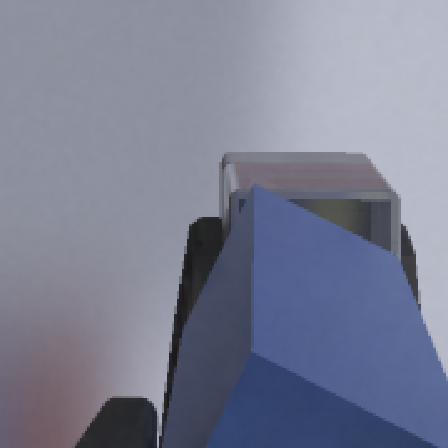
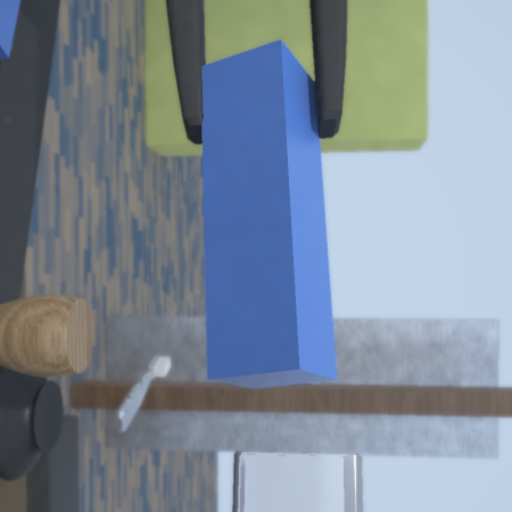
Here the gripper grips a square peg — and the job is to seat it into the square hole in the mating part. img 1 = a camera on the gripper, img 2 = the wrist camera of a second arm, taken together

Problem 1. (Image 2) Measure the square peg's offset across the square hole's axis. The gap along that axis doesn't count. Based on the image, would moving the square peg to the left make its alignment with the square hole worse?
Yes

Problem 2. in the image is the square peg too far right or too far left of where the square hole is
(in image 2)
too far left

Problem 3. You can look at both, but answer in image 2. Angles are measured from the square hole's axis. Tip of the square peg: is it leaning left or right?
Right.

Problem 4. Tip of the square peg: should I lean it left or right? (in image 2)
Left.

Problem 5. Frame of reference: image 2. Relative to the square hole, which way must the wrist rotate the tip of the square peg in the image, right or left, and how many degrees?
Left, 3 degrees

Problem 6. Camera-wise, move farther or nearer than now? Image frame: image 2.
Nearer

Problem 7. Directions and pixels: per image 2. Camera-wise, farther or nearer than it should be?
Farther

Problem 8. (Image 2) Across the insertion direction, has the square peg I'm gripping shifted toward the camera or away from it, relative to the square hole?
It has shifted away from the camera.
